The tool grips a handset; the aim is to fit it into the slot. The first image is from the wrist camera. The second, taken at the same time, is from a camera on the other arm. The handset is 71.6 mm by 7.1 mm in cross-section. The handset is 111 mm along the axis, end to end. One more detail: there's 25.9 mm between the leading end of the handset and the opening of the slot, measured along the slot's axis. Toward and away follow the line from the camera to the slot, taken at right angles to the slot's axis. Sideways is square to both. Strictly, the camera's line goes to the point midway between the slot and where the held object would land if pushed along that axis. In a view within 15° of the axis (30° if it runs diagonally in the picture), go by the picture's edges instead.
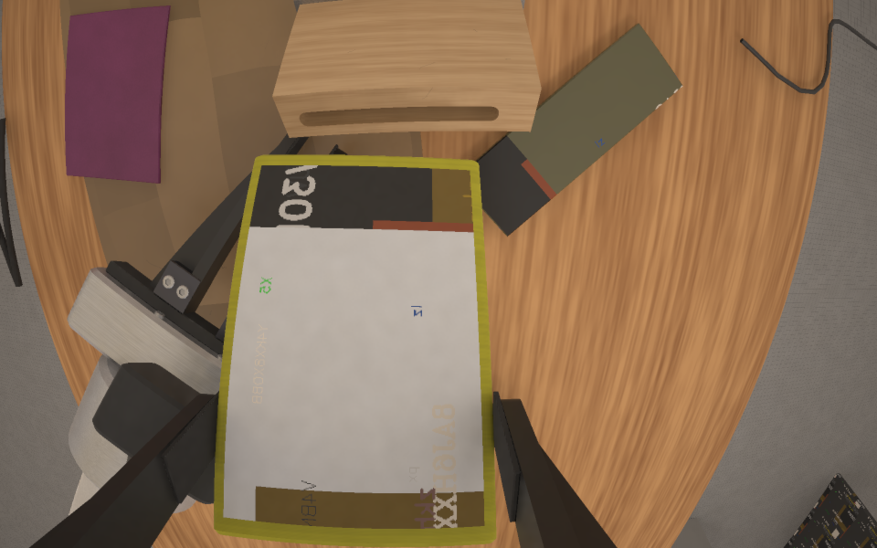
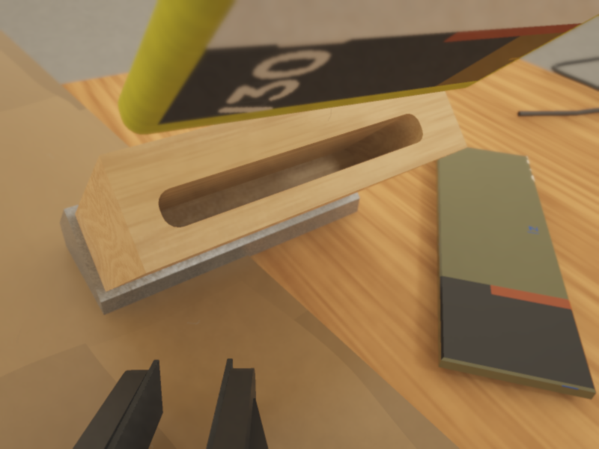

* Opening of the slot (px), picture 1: (397, 114)
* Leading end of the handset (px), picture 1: (365, 159)
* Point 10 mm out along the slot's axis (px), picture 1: (396, 136)
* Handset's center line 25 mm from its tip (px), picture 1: (360, 229)
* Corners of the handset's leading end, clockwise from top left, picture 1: (259, 155), (474, 159), (471, 168), (262, 163)
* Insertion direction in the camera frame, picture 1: [-0.01, -0.92, 0.38]
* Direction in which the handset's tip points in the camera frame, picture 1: [-0.01, -0.92, 0.38]
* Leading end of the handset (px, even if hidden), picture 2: (325, 90)
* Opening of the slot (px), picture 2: (310, 162)
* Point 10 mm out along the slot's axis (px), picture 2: (333, 148)
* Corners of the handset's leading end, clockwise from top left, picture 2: (126, 99), (456, 63), (462, 84), (135, 130)
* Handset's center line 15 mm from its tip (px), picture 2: (376, 49)
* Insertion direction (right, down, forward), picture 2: [-0.45, 0.18, 0.88]
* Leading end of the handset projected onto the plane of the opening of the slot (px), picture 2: (265, 138)
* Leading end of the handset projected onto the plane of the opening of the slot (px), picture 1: (370, 100)
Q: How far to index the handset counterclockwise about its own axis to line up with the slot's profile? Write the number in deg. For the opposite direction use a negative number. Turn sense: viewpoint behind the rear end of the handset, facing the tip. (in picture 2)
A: +6
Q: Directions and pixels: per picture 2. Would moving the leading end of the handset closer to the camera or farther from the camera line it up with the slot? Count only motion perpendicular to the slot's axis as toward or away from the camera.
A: Farther
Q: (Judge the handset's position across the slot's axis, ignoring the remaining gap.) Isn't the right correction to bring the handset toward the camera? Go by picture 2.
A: No
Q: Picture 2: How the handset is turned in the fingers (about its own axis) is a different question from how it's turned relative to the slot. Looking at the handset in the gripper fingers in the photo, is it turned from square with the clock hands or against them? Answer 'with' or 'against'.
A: with
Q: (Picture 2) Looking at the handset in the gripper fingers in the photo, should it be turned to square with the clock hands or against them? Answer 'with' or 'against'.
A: against
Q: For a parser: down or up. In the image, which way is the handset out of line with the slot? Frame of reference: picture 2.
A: up
